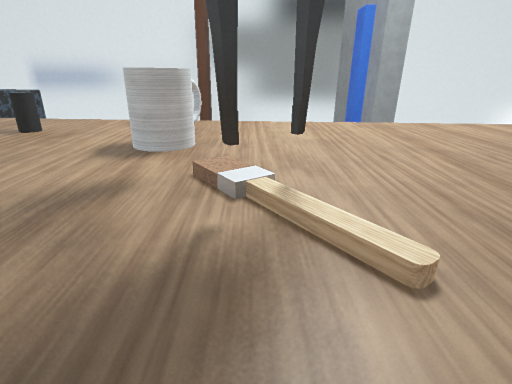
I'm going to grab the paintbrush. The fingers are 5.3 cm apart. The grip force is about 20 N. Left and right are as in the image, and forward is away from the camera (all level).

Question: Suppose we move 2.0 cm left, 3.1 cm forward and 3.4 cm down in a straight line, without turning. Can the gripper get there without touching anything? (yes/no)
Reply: yes
